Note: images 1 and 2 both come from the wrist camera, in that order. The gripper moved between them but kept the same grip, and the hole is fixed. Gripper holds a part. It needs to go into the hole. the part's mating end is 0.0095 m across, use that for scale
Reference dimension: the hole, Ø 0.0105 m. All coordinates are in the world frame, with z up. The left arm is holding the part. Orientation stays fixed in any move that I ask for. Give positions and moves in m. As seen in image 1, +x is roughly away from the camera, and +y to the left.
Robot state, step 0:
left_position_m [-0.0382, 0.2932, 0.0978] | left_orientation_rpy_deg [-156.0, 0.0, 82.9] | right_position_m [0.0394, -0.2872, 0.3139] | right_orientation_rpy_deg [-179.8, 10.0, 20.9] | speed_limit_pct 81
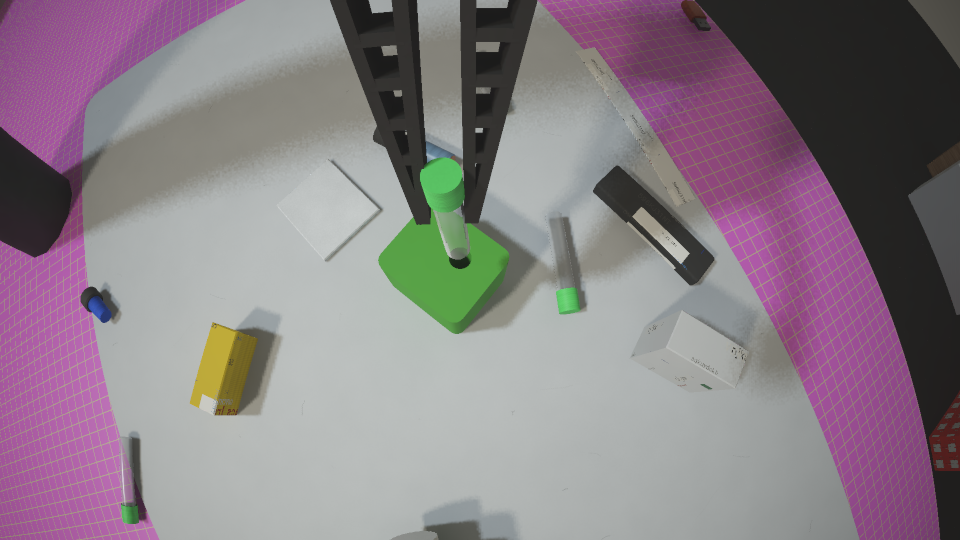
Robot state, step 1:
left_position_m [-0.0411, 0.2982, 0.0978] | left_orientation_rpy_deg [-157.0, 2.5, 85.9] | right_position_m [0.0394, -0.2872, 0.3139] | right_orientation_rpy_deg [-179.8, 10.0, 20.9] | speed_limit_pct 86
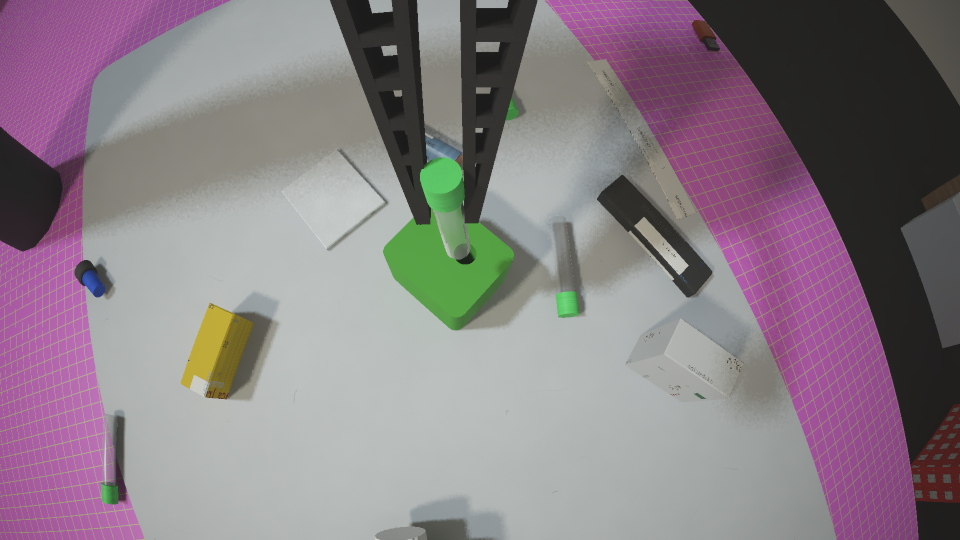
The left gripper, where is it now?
[-0.0411, 0.2982, 0.0978]

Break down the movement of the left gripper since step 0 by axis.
[-0.0029, 0.0050, 0.0000]

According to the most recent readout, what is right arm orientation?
[-179.8, 10.0, 20.9]
